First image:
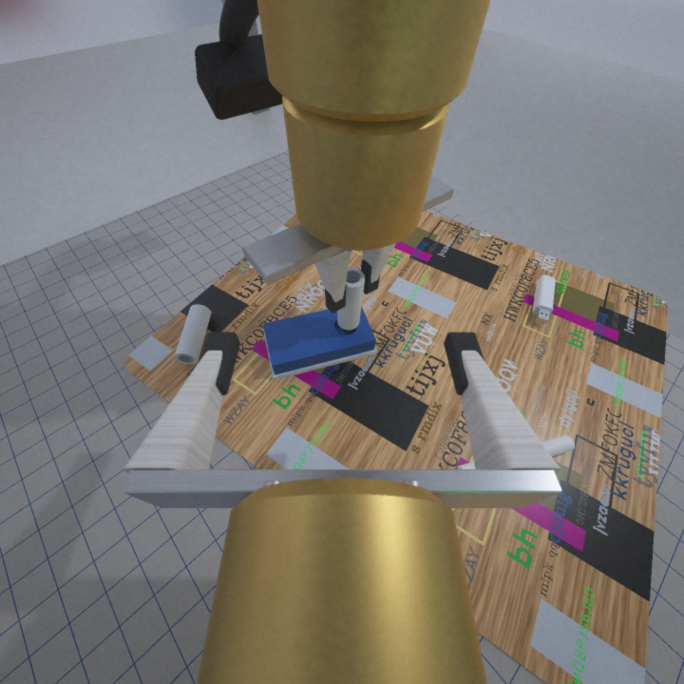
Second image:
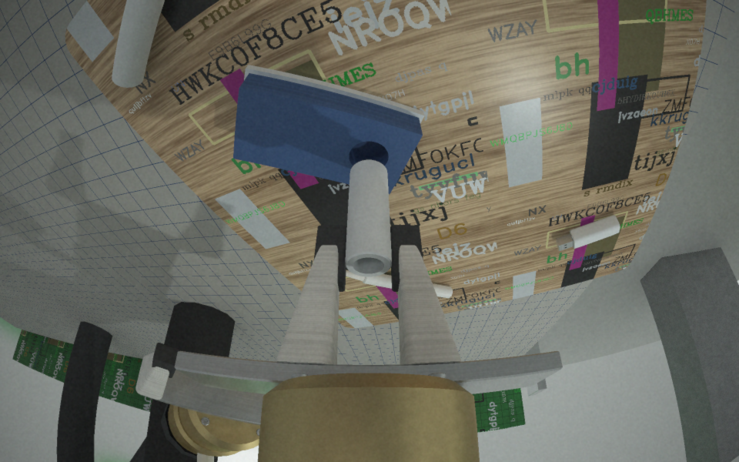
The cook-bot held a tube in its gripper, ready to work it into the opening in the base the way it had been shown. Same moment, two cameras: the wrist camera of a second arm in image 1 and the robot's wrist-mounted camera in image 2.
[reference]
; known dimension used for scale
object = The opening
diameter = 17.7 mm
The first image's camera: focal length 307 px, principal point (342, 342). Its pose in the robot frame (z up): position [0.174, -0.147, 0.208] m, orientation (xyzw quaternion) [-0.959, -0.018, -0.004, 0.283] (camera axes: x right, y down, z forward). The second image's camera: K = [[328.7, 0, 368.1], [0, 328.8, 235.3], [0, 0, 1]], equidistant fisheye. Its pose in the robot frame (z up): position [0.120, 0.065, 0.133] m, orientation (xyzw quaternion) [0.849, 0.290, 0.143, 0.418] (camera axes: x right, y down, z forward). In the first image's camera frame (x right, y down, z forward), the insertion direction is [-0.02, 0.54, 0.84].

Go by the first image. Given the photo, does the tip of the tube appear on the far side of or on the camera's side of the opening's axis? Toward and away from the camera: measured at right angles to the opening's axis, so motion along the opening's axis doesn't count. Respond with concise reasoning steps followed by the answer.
The first image: tip at (348, 320), opening at (346, 325)
The second image: tip at (368, 174), opening at (368, 157)
Let g be the gap along the axis, d the offset away from the first image's camera, and s the offset to the right in the first image
s ≈ 1.6 mm
In the first image it looks 3.3 mm out along the axis: 0.59 g + 0.81 d = 3.3
In the second image it looks 7.3 mm out along the axis: 0.63 g - 0.61 d + 0.49 s = 7.3
Solving: g = 8.4 mm, d = -2.0 mm
Answer: Camera's side
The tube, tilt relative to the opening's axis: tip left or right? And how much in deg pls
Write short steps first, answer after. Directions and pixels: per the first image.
Tip at (348, 320)
30 mm back along its center line: (350, 294)
If it were straight, that would be at (350, 293)
The difference has a component of 0.5 px right
At about 1.52 px/mm, that's 0.5 / 1.52 = 0.3 mm
Its back end leans asin(0.3 / 30) = 1° that way, so its tip points left
Answer: 1 degree left
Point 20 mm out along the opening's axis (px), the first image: (346, 308)
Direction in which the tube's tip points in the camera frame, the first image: [-0.03, 0.53, 0.85]
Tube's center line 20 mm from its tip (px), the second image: (368, 208)
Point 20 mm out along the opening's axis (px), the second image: (368, 188)
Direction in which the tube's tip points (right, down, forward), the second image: [0.00, -0.80, 0.59]
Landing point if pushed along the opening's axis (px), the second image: (368, 161)
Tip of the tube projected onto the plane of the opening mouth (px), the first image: (348, 327)
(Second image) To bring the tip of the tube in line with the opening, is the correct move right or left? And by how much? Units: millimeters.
0.0 mm
